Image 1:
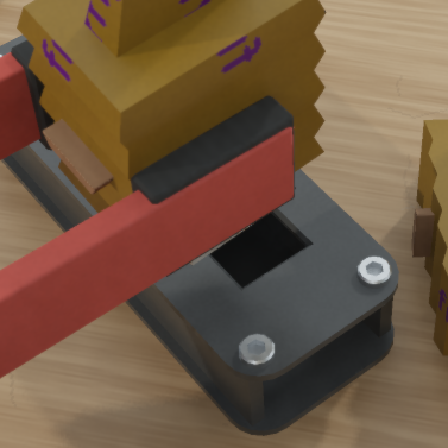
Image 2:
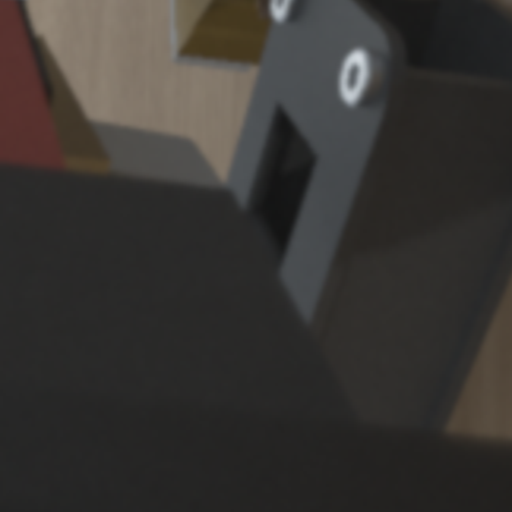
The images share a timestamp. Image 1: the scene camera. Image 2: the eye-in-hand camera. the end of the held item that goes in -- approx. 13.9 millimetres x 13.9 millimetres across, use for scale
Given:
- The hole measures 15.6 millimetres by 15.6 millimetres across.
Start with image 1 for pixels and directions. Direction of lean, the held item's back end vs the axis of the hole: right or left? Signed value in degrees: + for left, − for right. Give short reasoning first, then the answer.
Tip at (200, 219)
50 mm back along its center line: (175, 43)
If it were straight, that would be at (178, 12)
The difference has a component of 4.4 px left
At about 6.78 px/mm, that's 4.4 / 6.78 = 0.6 mm
Its back end leans asin(0.6 / 50) = 1° that way, so its tip points right
Answer: 1

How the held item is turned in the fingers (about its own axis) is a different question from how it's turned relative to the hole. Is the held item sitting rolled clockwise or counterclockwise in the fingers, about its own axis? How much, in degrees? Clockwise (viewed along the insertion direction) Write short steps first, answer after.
Across its tip, its midline runs from (170, 240) to (230, 200)
Square in the fingers, that would run from (170, 240) to (230, 200)
So it's rolled about 0°
Answer: 0°

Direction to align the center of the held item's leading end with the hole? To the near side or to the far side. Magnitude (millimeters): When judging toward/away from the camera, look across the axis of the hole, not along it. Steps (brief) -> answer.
Image 1: tip at (200, 219), hole at (250, 238)
Image 2: tip at (193, 213), hole at (278, 185)
Let g be the gap along the axis, d the offset away from image 1's camera, and s the offset to the right in image 1
s ≈ -8.8 mm
In image 1 it looks 3.9 mm out along the axis: 0.61 g + 0.79 d + 0.02 s = 3.9
In image 2 it looks 9.4 mm out along the axis: 0.93 g + 0.31 d + 0.19 s = 9.4
Solving: g = 13.7 mm, d = -5.4 mm
Answer: Far side, 5.4 mm

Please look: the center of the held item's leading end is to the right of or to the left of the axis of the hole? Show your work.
Tip at (200, 219), hole at (250, 238)
Gap along the axis ≈ 13.7 mm
Pushed straight in, it lands at (205, 265)
Its miss has a component of 46.8 px left
Scale that way ≈ 5.32 px/mm
Offset = 46.8 / 5.32 = 8.8 mm
Answer: Left

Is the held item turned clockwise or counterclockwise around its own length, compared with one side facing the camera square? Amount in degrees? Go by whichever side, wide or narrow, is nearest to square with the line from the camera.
Counterclockwise, 30°

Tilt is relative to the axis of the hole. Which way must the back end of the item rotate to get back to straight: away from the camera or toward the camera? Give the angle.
Away from the camera, 7°

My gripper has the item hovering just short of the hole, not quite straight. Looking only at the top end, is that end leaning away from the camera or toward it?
Toward the camera.

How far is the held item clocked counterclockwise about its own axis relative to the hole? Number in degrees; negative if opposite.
0
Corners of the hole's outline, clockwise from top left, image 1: (192, 233), (258, 194), (307, 243), (242, 285)
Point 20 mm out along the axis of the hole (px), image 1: (246, 170)
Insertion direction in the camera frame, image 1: [-0.02, 0.63, 0.78]
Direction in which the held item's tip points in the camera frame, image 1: [-0.02, 0.53, 0.85]
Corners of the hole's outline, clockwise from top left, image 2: (277, 107), (314, 159), (279, 267), (246, 209)
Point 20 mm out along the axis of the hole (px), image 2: (127, 168)
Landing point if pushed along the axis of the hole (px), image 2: (302, 226)

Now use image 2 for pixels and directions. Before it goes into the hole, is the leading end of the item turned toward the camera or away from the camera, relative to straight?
away

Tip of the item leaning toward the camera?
No
